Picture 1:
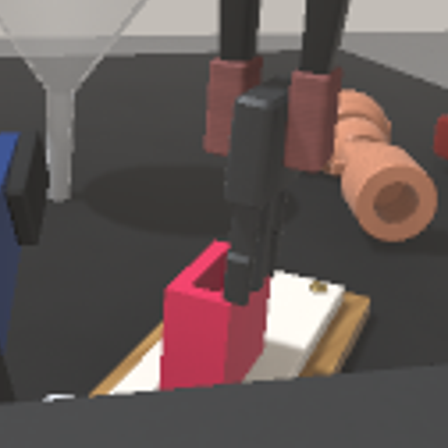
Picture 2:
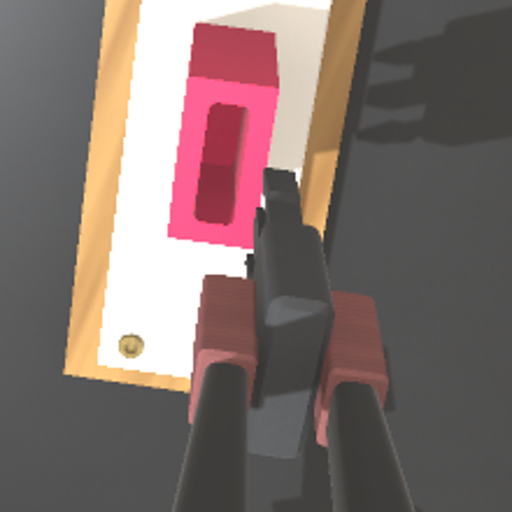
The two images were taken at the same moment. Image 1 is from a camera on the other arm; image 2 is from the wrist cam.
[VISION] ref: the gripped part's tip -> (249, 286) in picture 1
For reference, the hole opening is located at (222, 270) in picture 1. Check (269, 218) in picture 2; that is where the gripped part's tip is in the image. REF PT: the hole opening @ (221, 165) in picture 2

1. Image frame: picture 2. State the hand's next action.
Move the gripped part 7 mm left and 8 mm closer to the camera. Then guide it straight in.
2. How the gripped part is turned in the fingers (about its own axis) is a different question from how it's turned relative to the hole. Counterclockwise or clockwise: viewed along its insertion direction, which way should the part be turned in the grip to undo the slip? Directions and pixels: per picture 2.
It should be turned counterclockwise in the grip.
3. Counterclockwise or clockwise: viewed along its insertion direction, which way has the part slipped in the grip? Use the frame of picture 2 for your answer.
It has slipped clockwise in the grip.
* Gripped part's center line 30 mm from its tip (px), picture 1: (269, 135)
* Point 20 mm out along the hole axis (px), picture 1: (230, 175)
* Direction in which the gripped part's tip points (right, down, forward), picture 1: [-0.10, 0.94, 0.32]
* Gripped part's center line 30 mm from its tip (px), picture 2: (282, 339)
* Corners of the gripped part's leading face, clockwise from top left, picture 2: (263, 166), (295, 171), (275, 268), (244, 263)
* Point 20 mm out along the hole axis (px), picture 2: (219, 234)
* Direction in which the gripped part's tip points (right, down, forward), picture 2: [0.04, -0.31, 0.95]
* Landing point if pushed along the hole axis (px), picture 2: (269, 213)
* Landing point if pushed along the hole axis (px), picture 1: (249, 293)
